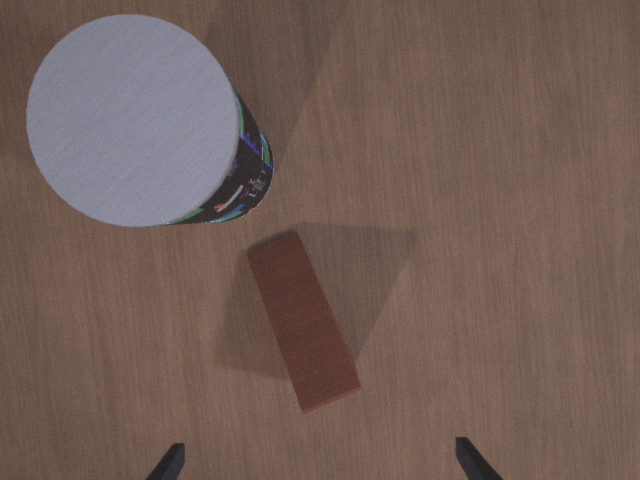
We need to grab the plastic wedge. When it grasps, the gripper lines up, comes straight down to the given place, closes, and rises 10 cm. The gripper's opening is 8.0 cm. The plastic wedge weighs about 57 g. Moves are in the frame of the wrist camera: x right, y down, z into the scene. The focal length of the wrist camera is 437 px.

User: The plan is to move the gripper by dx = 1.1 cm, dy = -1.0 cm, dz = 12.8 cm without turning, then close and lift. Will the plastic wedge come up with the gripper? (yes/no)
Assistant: yes

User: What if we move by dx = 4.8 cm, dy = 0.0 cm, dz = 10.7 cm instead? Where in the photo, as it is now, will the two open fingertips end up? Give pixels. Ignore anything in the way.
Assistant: [336, 355] and [483, 352]

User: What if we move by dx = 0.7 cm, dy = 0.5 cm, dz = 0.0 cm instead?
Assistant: [207, 467] and [478, 461]

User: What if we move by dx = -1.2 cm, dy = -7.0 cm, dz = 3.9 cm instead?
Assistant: [185, 221] and [392, 217]
